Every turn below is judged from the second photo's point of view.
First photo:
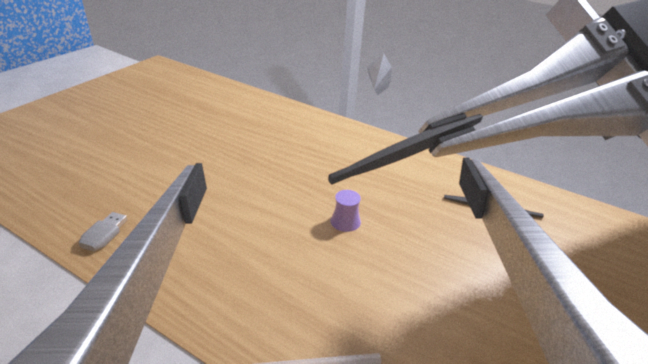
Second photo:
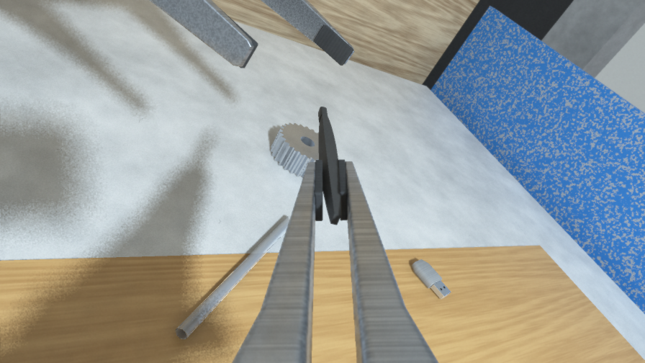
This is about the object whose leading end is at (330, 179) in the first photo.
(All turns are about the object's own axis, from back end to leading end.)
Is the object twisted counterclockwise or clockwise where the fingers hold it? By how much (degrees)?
clockwise, 19°
